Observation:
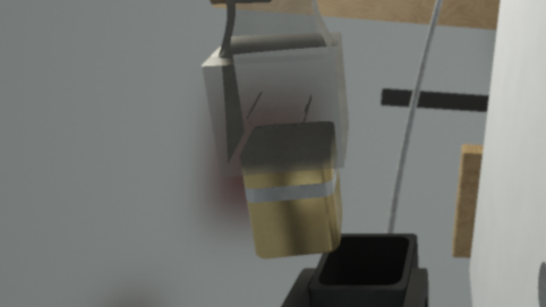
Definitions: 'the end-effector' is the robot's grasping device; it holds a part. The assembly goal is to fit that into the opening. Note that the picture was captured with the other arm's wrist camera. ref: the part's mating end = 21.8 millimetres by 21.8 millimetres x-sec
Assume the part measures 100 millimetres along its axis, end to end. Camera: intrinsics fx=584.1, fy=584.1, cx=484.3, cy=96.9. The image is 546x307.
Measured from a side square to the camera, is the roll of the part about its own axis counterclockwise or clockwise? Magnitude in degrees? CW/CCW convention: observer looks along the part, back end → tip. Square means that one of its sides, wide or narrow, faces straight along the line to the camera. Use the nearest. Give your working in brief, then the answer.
Across its tip, its midline runs from (263, 237) to (339, 230)
Square to the camera, that would run from (263, 241) to (339, 227)
So it's rolled about 10° clockwise
Answer: 10 degrees clockwise
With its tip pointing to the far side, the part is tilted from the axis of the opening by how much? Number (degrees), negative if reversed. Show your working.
Tip at (302, 234)
50 mm back along its center line: (280, 63)
If it were straight, that would be at (279, 64)
The difference has a component of 0.7 px to the far side
At about 1.15 px/mm, that's 0.7 / 1.15 = 0.6 mm
Its back end leans asin(0.6 / 50) = 1° that way, so its tip points to the near side
Answer: -1
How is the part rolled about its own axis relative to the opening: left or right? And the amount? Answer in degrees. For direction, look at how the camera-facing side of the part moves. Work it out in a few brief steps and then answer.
Across its tip, its midline runs from (263, 237) to (339, 230)
Matched to the opening, that would run from (265, 234) to (338, 234)
So it's rolled about 10° right
Answer: 10 degrees right
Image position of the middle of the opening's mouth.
(366, 259)
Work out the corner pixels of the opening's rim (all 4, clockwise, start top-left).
(335, 236), (410, 236), (400, 285), (315, 285)
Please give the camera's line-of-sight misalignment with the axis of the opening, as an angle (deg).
55
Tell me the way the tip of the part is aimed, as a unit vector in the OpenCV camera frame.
[0.00, 0.94, 0.34]
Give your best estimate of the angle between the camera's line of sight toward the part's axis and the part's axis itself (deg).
58
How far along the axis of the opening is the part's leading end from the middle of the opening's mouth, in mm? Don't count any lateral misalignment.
8.7 mm
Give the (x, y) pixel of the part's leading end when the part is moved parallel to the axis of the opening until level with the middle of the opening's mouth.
(305, 260)
